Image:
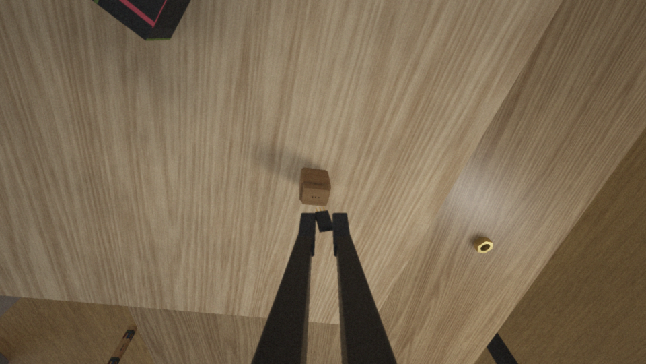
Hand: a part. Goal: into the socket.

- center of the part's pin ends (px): [319, 207]
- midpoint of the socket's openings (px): [315, 197]
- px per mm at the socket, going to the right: 1.3
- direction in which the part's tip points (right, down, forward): [-0.20, -0.56, 0.81]
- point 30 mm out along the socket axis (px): [317, 220]
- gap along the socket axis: 30.3 mm
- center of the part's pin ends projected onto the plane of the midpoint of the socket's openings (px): [316, 185]
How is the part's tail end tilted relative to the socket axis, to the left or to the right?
right
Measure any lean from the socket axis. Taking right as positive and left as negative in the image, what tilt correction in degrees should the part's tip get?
6.6°
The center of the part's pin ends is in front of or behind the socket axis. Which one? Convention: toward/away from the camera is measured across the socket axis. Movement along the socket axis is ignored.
in front
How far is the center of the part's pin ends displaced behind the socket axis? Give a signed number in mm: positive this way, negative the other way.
-10.9
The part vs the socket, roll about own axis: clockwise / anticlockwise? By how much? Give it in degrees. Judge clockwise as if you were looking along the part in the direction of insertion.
Hard to tell from this view: somewhere between 14.0 deg clockwise and 24.0 deg anticlockwise. I'd look again from closer, or from another side.
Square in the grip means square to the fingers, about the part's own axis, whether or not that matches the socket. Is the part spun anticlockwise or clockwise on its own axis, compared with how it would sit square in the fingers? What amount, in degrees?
Hard to tell from this view: somewhere between 11.0 deg clockwise and 27.0 deg anticlockwise. I'd look again from closer, or from another side.
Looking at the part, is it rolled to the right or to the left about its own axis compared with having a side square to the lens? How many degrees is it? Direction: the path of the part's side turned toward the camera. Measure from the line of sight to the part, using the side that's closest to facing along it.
Hard to tell from this view: probably between 5.0 deg left and 33.0 deg right. A closer look or another angle would help.
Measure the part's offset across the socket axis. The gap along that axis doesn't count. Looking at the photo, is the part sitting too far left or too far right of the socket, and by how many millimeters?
Too far right, 2.1 mm
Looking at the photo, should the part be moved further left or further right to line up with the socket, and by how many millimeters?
Further left, 2.1 mm
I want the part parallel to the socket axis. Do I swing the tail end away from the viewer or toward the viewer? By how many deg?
toward, 4.0 deg
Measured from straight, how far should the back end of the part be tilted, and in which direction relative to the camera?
4.0°, toward the camera
